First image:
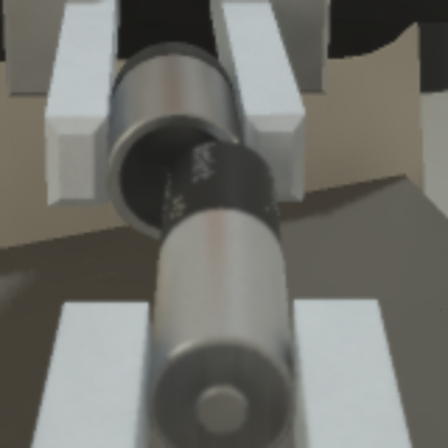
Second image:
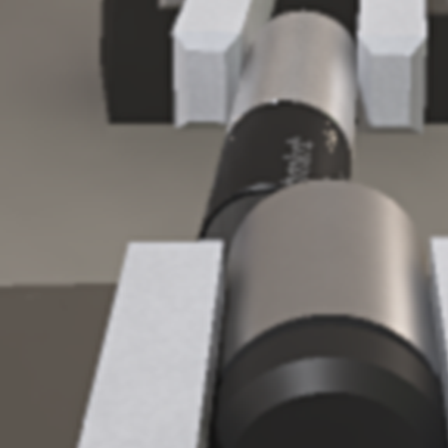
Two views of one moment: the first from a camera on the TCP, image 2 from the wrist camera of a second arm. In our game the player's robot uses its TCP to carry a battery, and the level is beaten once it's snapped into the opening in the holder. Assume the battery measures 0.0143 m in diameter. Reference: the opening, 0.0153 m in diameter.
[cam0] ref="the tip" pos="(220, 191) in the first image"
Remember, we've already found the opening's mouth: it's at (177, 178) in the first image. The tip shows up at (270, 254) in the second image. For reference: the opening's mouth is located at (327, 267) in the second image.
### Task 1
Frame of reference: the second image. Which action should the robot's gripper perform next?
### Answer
Tilt the battery's back end 3° left, pivoting on its tip. Shift the battery 5.5 mm right and 0.6 mm to the near side. Then guide it straight in.
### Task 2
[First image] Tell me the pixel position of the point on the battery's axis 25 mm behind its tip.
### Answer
(221, 281)
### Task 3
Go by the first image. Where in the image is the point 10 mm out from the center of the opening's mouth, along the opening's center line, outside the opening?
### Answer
(179, 210)
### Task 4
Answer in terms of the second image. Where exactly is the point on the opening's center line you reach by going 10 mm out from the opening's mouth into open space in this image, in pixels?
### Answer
(326, 217)
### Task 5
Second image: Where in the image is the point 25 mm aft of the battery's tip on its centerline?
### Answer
(289, 145)
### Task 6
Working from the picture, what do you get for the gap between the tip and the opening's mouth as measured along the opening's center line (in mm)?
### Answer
3.4
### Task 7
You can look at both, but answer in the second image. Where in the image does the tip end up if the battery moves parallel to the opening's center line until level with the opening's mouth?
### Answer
(269, 271)
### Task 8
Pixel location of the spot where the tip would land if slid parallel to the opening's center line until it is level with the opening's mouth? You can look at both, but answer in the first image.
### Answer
(219, 180)
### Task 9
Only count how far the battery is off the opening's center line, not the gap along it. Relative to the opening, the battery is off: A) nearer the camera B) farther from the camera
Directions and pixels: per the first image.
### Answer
B
